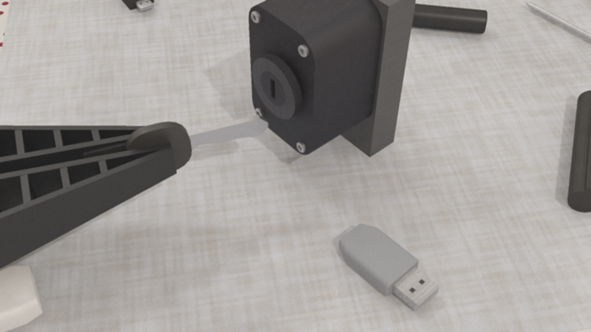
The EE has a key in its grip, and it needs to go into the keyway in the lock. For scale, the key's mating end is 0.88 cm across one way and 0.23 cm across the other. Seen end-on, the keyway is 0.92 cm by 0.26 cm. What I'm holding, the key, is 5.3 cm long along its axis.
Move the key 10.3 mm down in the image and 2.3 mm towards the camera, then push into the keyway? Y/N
No. That move goes the wrong way. Tilt the key's back end 15° down in the image and 15° towards the camera, pivoting on its tip. Move the key 10.3 mm up in the image and 2.3 mm towards the camera. Then guide it straight in.

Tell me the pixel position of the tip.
(267, 123)

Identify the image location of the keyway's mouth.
(272, 89)

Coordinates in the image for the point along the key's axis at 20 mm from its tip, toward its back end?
(216, 135)

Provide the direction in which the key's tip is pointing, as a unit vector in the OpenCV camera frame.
[0.94, -0.25, 0.23]

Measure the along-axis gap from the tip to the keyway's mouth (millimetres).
8.2

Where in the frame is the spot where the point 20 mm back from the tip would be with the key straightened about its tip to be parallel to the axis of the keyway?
(225, 147)

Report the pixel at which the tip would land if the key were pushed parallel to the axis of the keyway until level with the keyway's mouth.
(283, 113)
